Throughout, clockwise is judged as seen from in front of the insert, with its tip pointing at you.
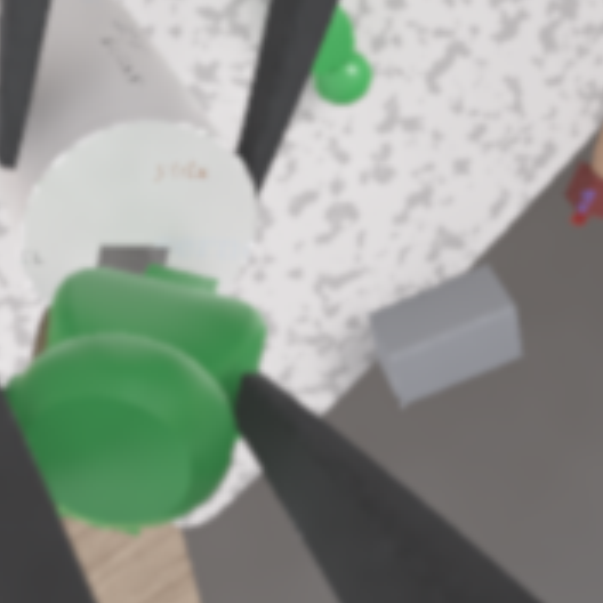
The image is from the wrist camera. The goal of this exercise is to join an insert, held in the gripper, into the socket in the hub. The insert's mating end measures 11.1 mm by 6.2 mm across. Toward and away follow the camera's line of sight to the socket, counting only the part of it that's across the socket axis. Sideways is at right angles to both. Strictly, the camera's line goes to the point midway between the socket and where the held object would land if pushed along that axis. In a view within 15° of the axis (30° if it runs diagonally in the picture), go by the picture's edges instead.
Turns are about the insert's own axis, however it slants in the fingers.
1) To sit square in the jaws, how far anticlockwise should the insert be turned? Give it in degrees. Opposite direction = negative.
-4.4
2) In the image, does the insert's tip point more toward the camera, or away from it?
away
